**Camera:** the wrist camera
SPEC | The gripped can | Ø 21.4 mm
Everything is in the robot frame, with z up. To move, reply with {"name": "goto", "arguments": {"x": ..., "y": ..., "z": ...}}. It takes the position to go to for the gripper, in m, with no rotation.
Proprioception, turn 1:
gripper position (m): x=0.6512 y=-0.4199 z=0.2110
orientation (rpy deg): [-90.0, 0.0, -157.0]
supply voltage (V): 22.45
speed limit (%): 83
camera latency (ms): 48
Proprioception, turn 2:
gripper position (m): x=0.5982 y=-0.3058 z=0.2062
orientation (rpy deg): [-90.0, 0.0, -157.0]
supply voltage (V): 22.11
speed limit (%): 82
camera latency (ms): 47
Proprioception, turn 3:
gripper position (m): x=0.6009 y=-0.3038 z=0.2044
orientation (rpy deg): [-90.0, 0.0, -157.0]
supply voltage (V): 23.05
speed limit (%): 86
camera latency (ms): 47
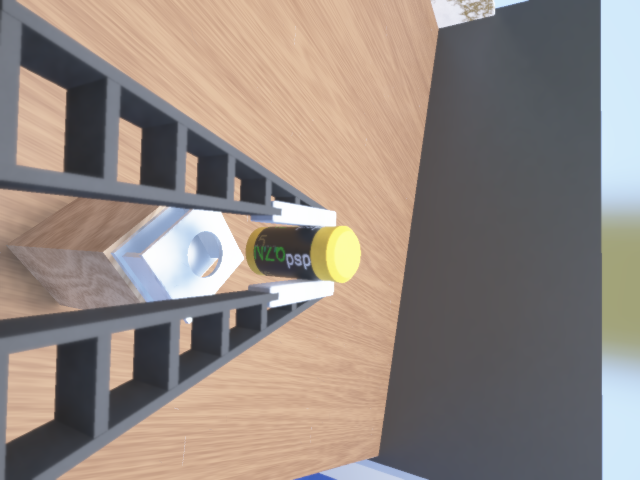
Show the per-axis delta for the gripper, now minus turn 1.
x=-0.0503 y=0.1161 z=-0.0066

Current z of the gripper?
0.2044 m

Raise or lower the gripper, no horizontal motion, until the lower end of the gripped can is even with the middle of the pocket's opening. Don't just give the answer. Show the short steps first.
Now at x=0.6009 y=-0.3038 z=0.2044
Move by x=0.0000 y=0.0000 z=-0.0339
x: 0.6009 + 0.0000 = 0.6009
y: -0.3038 + 0.0000 = -0.3038
z: 0.2044 - 0.0339 = 0.1705
So: {"name": "goto", "arguments": {"x": 0.6009, "y": -0.3038, "z": 0.1705}}
